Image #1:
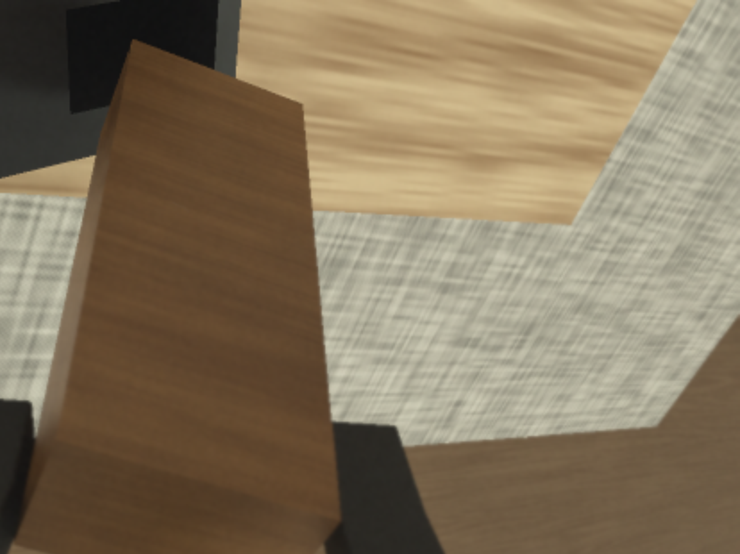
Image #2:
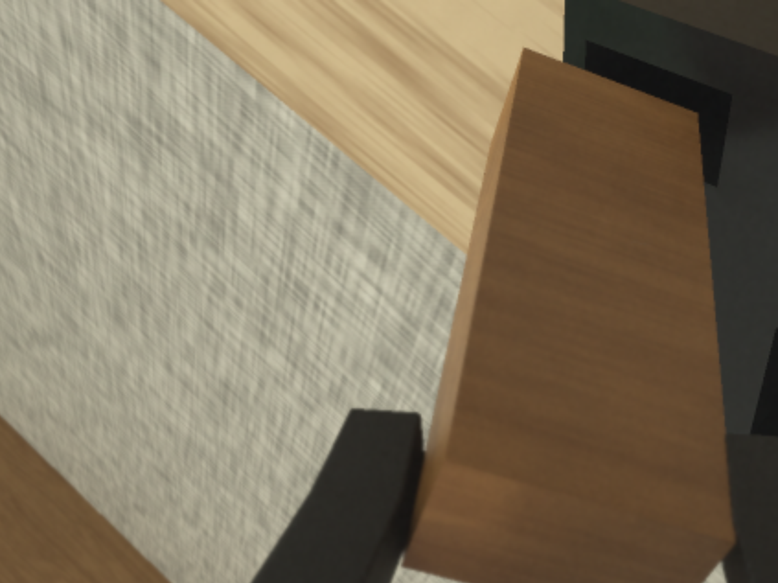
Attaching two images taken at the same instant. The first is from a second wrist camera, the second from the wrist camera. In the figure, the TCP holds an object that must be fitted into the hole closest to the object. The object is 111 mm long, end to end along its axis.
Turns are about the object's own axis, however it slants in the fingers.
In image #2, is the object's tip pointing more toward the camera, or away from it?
away
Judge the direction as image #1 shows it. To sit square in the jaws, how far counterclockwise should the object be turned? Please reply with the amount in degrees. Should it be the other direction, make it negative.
18
